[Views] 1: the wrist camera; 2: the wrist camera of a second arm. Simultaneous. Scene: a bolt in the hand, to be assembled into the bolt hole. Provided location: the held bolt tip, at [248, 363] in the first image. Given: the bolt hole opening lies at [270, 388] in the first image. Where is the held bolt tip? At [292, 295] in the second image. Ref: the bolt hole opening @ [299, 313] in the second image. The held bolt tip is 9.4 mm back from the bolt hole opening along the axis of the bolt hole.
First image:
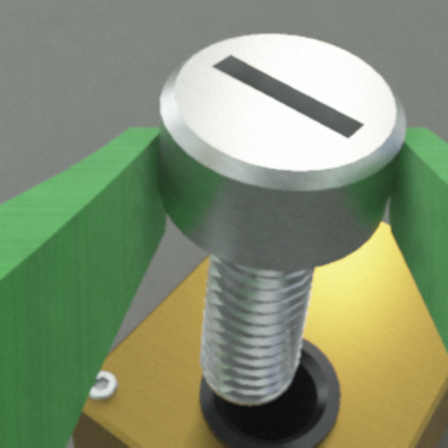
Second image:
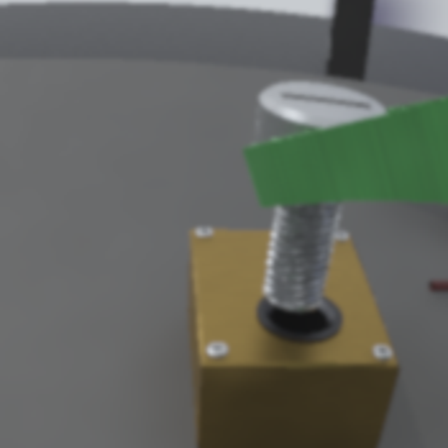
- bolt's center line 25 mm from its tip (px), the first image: [259, 282]
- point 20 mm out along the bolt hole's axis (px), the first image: [275, 330]
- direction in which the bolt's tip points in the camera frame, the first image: [-0.11, 0.81, 0.57]
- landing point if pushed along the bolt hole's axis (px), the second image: [289, 318]
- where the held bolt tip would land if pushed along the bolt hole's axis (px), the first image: [246, 389]
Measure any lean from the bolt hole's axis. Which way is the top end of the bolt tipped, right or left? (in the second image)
It's tipped right.
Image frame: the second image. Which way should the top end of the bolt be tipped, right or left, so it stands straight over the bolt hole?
It should be tipped left.
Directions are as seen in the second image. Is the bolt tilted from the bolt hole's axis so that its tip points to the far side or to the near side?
near side
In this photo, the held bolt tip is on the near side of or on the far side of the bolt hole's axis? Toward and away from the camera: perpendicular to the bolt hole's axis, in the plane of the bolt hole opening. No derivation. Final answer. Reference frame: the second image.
near side
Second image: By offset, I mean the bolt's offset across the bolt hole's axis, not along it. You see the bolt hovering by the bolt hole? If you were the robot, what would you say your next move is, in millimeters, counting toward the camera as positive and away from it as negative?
-4 mm
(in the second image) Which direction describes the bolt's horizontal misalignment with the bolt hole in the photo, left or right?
Left
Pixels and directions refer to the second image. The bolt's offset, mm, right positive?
-3 mm
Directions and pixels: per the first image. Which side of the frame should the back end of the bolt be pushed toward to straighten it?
Left
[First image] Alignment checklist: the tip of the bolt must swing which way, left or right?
right
